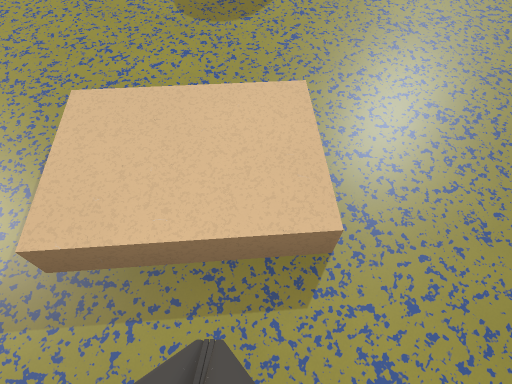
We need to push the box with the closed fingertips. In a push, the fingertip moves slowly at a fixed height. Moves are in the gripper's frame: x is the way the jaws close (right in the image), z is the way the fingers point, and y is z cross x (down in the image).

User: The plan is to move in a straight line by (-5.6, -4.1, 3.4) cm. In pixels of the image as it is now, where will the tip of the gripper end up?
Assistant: (91, 229)

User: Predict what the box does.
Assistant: It slides, and turns clockwise by about 15° (seen from above).

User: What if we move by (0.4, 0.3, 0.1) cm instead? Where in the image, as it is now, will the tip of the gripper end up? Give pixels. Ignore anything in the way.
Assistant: (222, 367)

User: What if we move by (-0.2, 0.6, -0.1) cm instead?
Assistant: (204, 379)
